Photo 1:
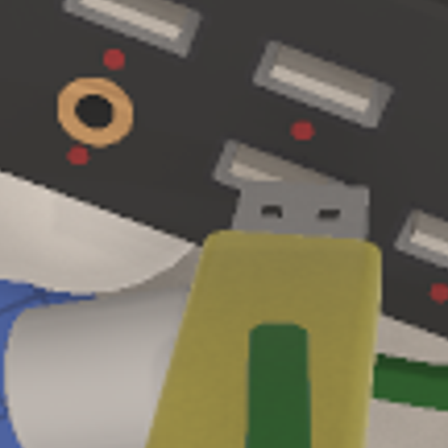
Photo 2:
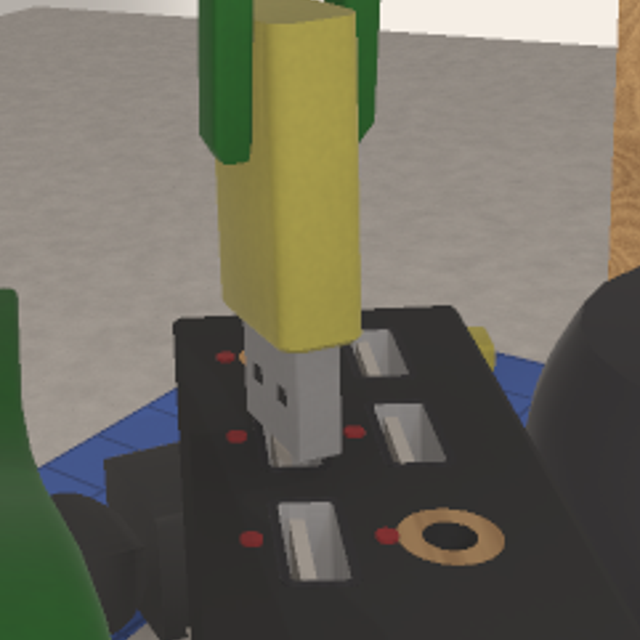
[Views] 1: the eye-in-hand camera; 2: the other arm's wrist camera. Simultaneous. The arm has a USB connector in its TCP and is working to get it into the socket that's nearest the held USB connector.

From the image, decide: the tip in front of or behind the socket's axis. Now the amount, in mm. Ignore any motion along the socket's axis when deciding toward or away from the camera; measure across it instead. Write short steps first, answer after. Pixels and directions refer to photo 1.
Photo 1: tip at (305,202), socket at (279,181)
Photo 2: tip at (292,432), socket at (289,436)
Let g be the gap along the axis, d the offset away from photo 1's camera, and s the offset to the right in photo 1
s ≈ 2.9 mm
In photo 1 it looks 1.4 mm out along the axis: 0.52 g + 0.85 d - 0.02 s = 1.4
In photo 2 it looks 0.3 mm out along the axis: 0.88 g - 0.13 d - 0.45 s = 0.3
Solving: g = 1.9 mm, d = 0.5 mm
Answer: Behind, 0.5 mm
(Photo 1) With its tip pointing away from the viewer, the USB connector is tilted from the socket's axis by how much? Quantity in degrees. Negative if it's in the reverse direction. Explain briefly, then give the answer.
If it were straight, the USB connector would be seen about 32° from end-on
It's seen about 32° from end-on
Its back end leans 32 - 32 = 0°
Answer: 0
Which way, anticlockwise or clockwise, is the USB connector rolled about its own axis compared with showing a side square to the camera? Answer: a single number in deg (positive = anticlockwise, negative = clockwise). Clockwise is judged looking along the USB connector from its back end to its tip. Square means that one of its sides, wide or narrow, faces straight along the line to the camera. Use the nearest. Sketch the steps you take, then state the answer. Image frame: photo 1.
Across its tip, its midline runs from (244,197) to (368,206)
Square to the camera, that would run from (244,190) to (367,213)
So it's rolled about 8° anticlockwise
Answer: 8
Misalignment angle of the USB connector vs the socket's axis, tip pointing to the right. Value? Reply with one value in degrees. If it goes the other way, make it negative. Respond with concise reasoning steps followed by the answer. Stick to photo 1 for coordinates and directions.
Tip at (305,202)
10 mm back along its center line: (294,258)
If it were straight, that would be at (294,258)
The difference has a component of 0.0 px to the left
At about 11.05 px/mm, that's 0.0 / 11.05 = 0.0 mm
Its back end leans asin(0.0 / 10) = 0° that way
Answer: 0
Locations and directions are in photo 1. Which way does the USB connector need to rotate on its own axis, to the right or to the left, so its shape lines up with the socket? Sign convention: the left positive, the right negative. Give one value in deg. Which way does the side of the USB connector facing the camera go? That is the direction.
-20
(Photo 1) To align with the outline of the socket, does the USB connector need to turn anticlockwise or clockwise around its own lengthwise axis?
Clockwise
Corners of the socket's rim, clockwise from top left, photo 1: (228,138), (348,184), (329,223), (211,178)
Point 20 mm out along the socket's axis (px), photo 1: (253,298)
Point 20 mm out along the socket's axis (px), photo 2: (283,250)
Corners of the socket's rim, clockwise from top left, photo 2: (259,408), (307,407), (322,465), (270,467)
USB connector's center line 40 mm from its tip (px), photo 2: (279,32)
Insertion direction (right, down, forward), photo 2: [0.10, 0.95, 0.29]
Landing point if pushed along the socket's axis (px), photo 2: (293,450)
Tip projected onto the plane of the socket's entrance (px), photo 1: (307,191)
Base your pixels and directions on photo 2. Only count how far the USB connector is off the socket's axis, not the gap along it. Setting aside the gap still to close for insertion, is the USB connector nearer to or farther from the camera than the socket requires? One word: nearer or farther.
nearer
